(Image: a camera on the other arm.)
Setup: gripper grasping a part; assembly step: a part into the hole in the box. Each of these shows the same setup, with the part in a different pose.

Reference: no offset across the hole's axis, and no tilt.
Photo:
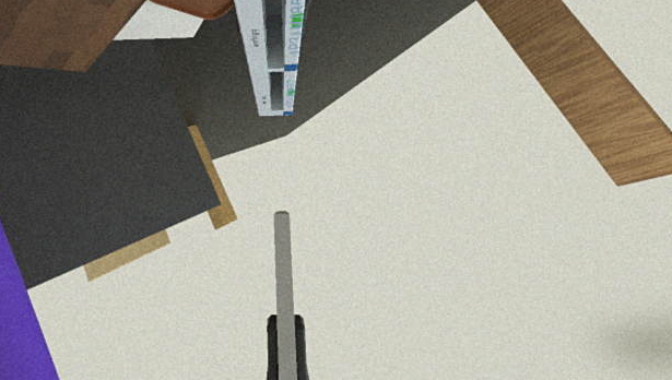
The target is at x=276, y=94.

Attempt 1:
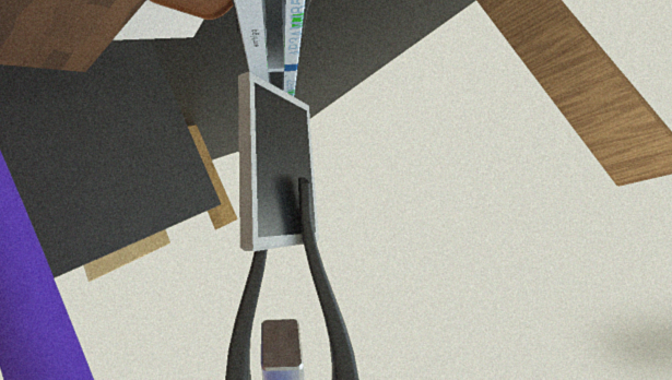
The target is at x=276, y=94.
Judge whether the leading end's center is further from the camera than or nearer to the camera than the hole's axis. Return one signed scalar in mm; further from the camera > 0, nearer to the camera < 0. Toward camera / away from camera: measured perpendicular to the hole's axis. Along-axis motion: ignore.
-7

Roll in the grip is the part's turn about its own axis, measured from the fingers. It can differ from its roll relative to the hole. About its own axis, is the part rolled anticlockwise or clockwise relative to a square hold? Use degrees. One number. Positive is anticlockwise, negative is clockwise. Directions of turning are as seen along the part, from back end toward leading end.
31.4

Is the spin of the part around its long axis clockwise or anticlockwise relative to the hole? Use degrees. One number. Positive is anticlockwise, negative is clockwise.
31.4
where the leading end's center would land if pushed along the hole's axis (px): x=277, y=89

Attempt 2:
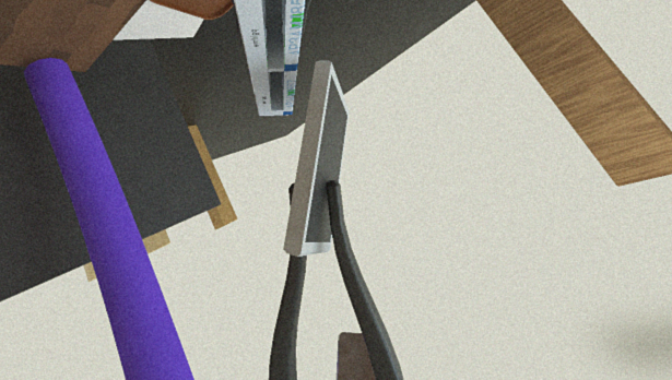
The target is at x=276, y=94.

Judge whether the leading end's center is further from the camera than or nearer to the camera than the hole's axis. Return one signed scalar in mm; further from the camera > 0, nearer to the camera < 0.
-14

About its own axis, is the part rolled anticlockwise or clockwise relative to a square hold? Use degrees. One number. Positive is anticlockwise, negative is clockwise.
-0.5

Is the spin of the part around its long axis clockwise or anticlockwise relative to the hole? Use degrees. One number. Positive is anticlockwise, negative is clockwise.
18.1
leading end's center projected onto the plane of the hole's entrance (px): x=334, y=79

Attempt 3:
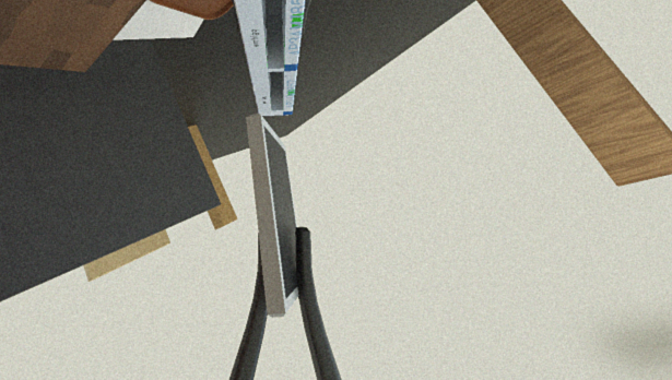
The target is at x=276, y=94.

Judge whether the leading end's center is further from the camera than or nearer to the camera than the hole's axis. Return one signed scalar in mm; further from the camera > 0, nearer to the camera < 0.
-7

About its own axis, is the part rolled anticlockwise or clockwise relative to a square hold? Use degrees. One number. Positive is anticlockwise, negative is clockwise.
22.5

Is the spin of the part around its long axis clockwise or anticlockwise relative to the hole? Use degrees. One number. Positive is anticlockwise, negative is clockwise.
10.8
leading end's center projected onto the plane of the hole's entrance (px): x=267, y=89
